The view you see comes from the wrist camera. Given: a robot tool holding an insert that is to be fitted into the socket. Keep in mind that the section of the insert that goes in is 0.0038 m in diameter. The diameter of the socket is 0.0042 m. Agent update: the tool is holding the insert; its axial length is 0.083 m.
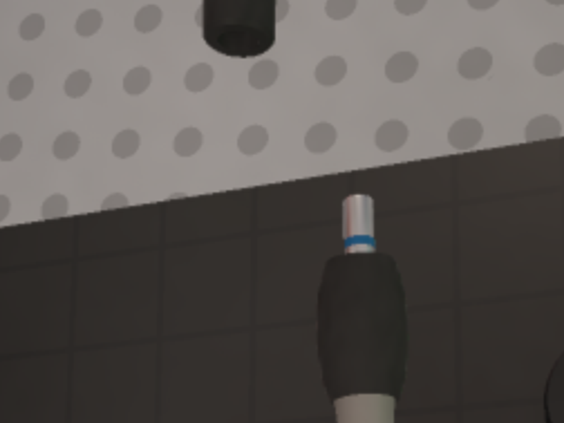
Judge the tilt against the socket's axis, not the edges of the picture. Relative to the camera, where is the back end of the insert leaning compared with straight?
Toward the camera
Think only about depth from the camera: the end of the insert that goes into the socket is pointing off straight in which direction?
Away from the camera
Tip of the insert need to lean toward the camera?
Yes
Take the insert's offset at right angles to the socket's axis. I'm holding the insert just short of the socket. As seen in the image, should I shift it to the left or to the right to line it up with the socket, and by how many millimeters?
To the left, 14 mm
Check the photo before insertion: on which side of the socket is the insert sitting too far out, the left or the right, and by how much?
The right, 14 mm
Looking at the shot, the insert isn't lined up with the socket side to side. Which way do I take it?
Left
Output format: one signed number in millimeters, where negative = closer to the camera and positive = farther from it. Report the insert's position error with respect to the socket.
21
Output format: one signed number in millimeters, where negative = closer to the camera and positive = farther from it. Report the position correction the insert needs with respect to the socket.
-21
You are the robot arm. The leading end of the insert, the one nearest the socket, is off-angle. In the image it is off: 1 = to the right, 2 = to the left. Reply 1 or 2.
2
